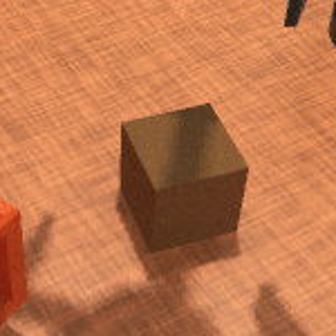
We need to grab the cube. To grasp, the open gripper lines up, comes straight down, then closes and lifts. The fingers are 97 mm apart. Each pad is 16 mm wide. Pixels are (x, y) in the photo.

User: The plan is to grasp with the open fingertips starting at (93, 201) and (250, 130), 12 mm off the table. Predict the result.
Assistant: It's held firmly, and lifts cleanly.
